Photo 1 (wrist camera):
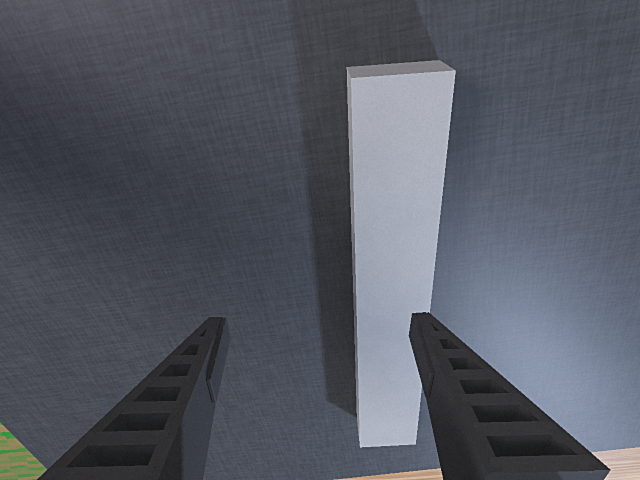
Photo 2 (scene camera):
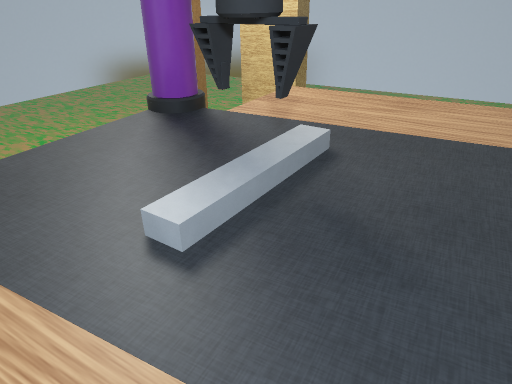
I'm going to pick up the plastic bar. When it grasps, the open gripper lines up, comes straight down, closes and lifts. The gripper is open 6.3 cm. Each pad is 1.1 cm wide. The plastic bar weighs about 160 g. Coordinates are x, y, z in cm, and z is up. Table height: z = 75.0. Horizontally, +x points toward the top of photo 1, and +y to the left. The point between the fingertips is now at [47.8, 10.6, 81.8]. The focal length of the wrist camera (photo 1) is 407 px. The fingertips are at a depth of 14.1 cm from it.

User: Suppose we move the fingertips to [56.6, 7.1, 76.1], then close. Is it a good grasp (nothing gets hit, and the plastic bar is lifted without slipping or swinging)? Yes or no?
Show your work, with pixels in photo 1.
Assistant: Open fingertips: [326, 26] and [506, 23]
Their height above the table: 1.1 cm
Way in: clear.
Between the pads: nothing. They close 0.8 cm to the side of it.
Answer: No
